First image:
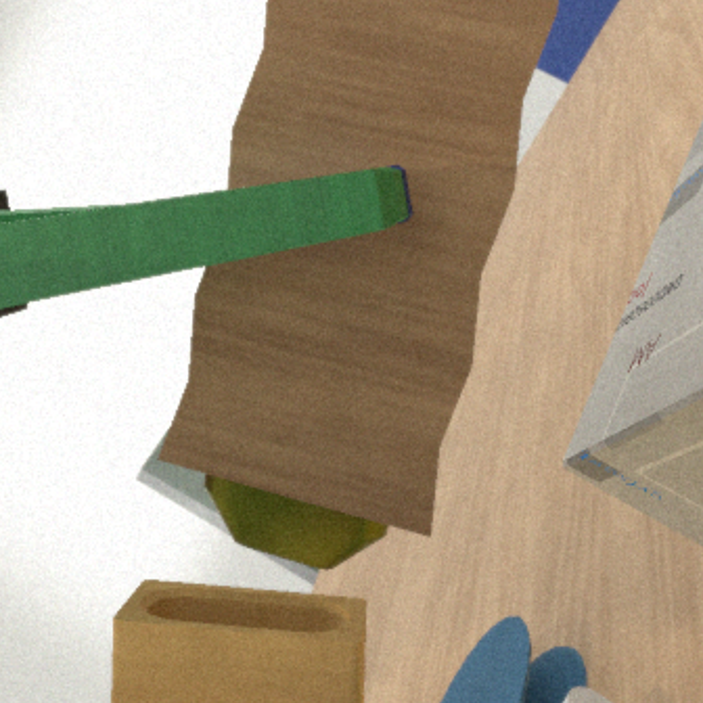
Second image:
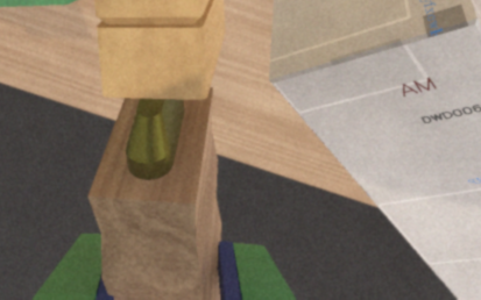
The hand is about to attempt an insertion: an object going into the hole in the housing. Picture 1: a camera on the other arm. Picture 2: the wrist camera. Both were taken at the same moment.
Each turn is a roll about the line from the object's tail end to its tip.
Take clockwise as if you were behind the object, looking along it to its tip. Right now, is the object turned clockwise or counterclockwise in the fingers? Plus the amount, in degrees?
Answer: 7 degrees counterclockwise

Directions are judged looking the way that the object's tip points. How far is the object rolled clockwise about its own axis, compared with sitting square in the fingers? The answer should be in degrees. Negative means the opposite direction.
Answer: -7

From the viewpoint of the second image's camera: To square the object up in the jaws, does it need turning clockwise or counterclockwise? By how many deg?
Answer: 7 degrees counterclockwise

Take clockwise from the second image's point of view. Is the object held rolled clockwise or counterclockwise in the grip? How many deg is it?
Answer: 7 degrees clockwise
